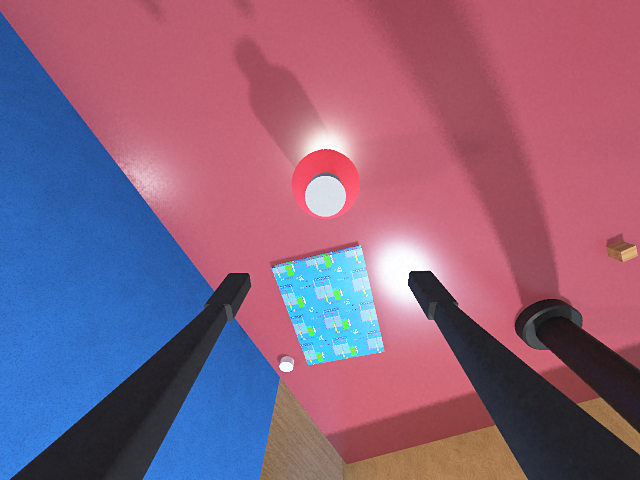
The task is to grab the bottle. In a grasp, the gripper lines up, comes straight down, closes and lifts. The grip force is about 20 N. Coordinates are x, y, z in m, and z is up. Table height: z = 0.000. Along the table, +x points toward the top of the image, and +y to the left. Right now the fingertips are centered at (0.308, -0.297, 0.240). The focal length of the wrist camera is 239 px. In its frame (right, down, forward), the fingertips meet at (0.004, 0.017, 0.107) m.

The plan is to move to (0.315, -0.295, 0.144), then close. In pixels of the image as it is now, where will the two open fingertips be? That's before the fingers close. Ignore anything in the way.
(282, 211) and (368, 209)

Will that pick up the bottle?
No.
